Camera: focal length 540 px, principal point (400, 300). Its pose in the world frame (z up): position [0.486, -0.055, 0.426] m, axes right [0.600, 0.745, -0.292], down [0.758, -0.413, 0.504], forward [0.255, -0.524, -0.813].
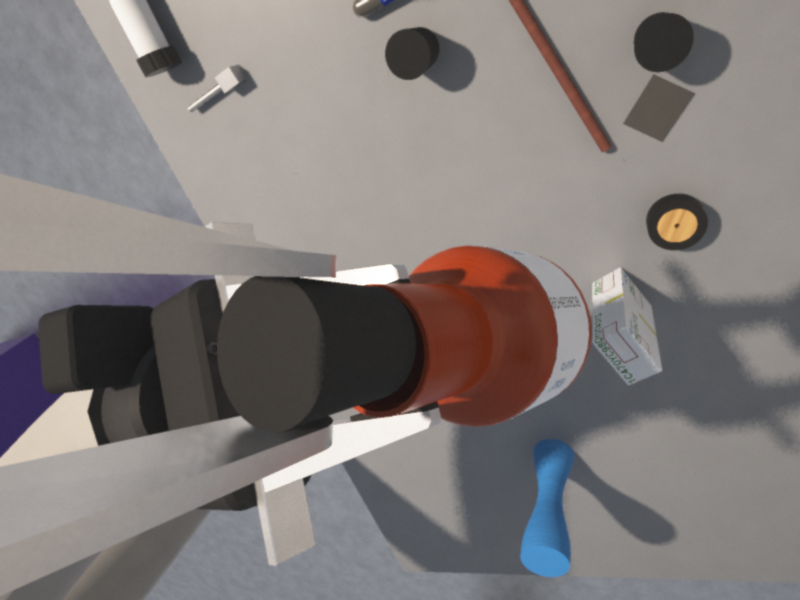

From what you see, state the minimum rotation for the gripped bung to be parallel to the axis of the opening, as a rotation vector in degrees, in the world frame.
[0, 1, 0]

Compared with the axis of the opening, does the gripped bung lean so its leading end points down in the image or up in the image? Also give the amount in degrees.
1 degree down

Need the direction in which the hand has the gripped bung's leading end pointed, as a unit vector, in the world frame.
[0.55, -0.01, -0.83]
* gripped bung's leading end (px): (368, 342)
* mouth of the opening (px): (372, 350)
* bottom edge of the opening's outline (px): (381, 411)
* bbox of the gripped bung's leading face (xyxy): [326, 286, 415, 398]
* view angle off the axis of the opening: 38 degrees
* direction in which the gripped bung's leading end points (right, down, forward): [0.57, 0.00, 0.82]

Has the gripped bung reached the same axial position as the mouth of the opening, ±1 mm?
yes
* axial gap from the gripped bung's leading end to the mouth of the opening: 0.5 mm
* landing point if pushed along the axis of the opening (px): (369, 342)
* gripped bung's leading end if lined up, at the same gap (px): (371, 350)
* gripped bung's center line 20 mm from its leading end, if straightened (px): (314, 349)
